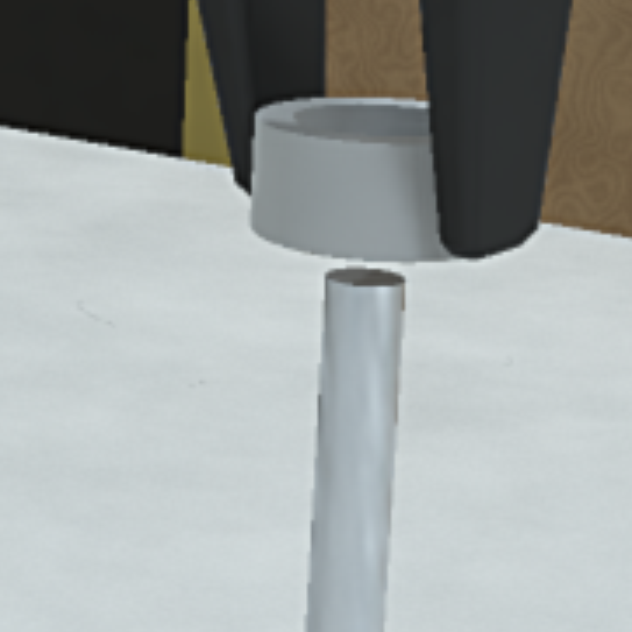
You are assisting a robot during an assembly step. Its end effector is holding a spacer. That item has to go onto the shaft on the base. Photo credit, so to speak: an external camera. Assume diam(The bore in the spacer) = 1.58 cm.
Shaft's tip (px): (365, 277)
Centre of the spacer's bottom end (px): (374, 234)
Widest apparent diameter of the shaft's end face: 80 px
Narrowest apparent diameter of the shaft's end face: 19 px
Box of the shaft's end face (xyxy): [325, 267, 405, 286]
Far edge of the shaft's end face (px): (366, 268)
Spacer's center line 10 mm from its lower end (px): (380, 129)
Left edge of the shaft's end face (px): (325, 274)
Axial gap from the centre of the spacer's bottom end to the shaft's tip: 4.1 mm
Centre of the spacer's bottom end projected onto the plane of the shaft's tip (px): (371, 276)
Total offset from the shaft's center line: 0.8 mm
